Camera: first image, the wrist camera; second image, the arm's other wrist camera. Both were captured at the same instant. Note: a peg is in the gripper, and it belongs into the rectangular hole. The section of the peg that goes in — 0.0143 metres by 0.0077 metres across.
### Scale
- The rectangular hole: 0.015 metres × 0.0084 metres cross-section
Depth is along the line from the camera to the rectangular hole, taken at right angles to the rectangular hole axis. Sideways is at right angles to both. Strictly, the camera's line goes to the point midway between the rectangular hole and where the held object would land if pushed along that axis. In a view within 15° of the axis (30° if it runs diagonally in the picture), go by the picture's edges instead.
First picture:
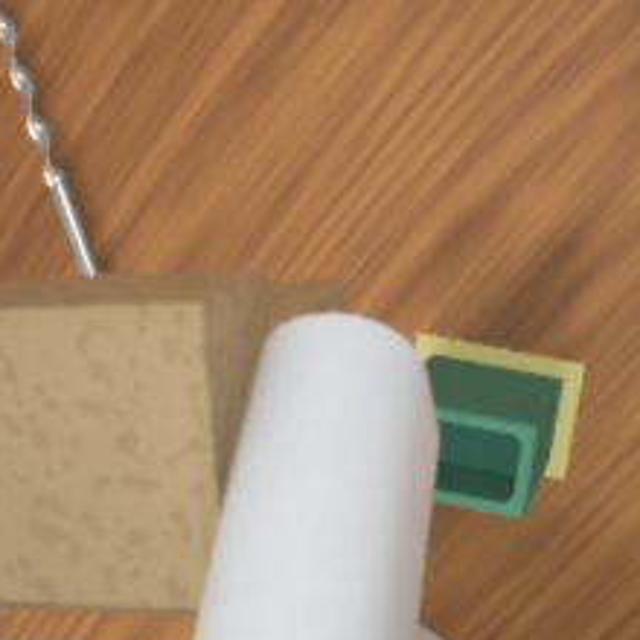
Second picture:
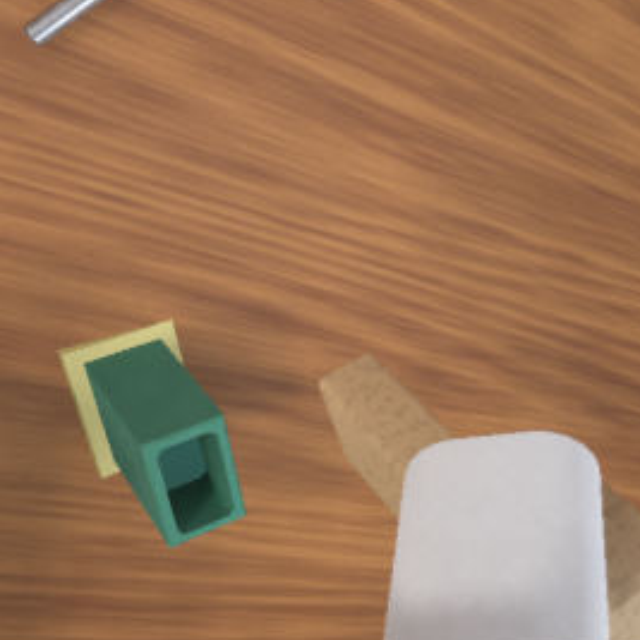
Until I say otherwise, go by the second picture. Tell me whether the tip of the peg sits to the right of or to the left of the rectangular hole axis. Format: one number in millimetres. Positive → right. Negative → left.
+22.0
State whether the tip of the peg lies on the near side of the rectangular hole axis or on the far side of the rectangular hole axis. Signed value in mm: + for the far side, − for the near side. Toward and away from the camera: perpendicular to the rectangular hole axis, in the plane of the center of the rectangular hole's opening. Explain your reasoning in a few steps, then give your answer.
The second picture: tip at (359, 408), rectangular hole at (197, 483)
The first picture: tip at (280, 318), rectangular hole at (454, 458)
Let g be the gap along the axis, d the offset away from the second picture's camera, and s the offset to the right in the second picture
s ≈ 22.0 mm
In the second picture it looks 3.5 mm out along the axis: 0.62 g + 0.78 d - 0.09 s = 3.5
In the first picture it looks -1.1 mm out along the axis: 0.34 g - 0.7 d - 0.63 s = -1.1
Solving: g = 19.7 mm, d = -8.6 mm
So: -8.6
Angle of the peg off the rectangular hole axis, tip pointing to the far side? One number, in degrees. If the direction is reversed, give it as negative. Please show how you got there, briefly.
If it were straight, the peg would be seen about 41° from end-on
It's seen about 43° from end-on
Its tail end leans 43 - 41 = 2° to the far side, so its tip points to the near side
So: -2
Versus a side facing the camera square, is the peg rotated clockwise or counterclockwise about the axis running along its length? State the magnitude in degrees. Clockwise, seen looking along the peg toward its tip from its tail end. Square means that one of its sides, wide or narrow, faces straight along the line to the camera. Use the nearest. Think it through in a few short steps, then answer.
Across its tip, its midline runs from (333, 423) to (386, 393)
Square to the camera, that would run from (336, 429) to (382, 387)
So it's rolled about 17° clockwise
So: Clockwise, 17 degrees
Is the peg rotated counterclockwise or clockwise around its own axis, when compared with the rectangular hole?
Counterclockwise
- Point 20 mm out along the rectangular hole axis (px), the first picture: (415, 512)
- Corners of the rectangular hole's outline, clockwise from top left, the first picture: (396, 411), (523, 436), (512, 505), (387, 480)
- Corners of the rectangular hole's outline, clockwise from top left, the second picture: (155, 452), (216, 429), (236, 512), (179, 537)
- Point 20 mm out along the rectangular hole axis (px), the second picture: (256, 565)
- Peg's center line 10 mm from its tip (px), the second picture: (399, 450)
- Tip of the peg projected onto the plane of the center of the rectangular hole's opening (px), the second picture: (292, 342)
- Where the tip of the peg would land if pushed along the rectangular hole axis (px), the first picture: (337, 290)
